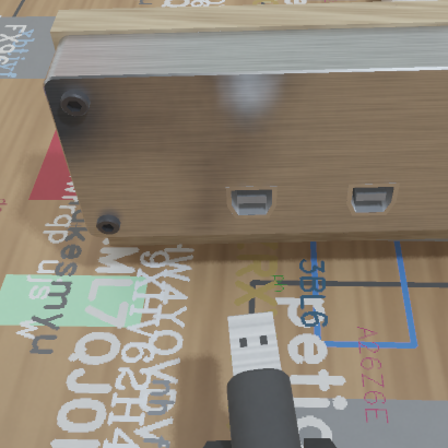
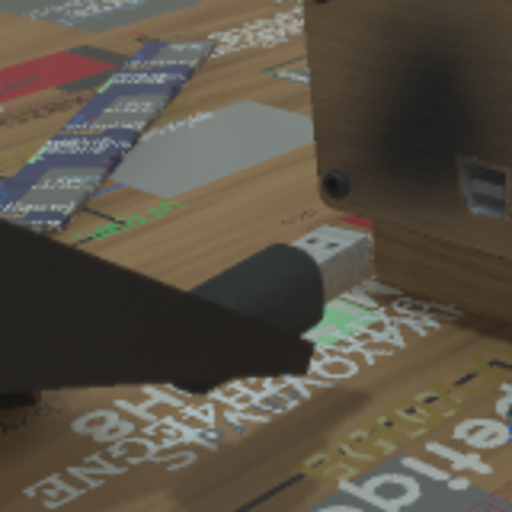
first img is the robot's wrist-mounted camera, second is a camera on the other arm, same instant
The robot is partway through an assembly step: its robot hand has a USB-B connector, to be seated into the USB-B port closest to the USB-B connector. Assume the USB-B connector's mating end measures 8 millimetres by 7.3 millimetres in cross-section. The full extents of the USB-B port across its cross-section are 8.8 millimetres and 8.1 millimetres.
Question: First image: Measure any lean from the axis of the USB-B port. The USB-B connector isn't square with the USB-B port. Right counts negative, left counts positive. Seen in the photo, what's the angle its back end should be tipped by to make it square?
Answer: 6°
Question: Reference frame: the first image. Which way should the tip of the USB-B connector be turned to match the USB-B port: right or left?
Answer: Right
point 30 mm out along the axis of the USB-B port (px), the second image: [355, 256]
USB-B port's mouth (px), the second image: [484, 190]
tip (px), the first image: [250, 324]
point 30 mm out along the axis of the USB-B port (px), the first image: [253, 322]
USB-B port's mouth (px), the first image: [251, 202]
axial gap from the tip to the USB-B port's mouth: 30.7 mm
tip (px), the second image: [348, 252]
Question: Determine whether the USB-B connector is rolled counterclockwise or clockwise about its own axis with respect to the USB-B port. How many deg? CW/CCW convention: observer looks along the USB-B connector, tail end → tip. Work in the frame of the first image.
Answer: 1 degree counterclockwise
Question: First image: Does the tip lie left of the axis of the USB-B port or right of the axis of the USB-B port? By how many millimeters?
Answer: 0.6 mm left
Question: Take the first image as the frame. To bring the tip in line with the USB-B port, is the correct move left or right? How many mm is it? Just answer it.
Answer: 0.6 mm right
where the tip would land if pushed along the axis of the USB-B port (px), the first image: [249, 200]
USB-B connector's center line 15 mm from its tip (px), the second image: [282, 292]
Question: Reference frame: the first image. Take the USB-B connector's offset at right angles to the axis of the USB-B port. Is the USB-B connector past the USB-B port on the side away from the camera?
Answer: No
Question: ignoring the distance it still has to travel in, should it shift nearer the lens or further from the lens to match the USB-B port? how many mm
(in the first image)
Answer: further from the lens, 0.7 mm
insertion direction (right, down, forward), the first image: [-0.01, -0.69, 0.72]
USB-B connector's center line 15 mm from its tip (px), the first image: [260, 402]
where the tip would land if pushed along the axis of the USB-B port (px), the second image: [481, 185]
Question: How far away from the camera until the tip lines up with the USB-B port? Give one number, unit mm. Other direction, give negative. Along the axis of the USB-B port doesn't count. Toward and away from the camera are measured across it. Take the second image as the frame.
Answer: -0.1
